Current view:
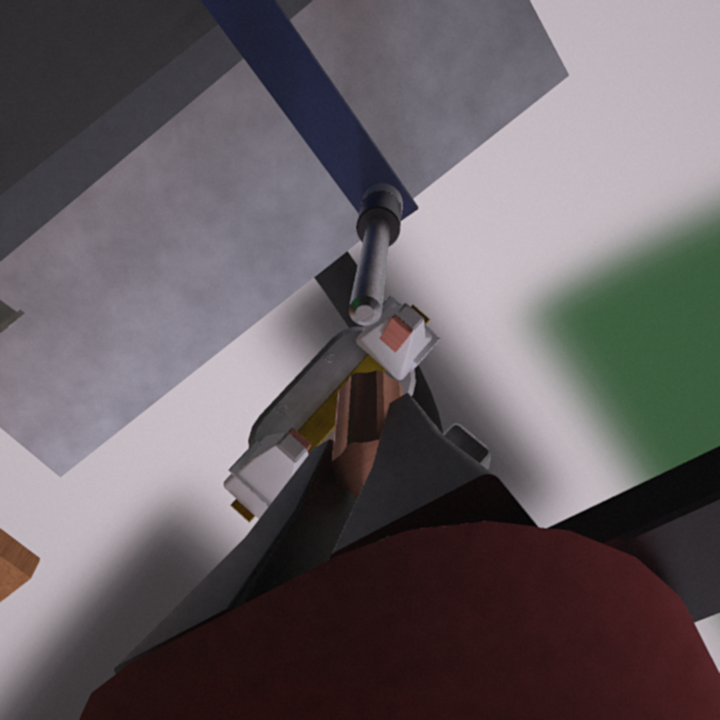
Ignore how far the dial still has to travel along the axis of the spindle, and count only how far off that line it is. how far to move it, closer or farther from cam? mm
closer, 5.2 mm
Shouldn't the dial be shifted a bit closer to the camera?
Yes
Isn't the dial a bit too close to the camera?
No
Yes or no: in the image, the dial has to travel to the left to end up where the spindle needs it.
Yes
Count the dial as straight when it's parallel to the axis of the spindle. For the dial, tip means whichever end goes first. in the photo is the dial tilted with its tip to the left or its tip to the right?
left
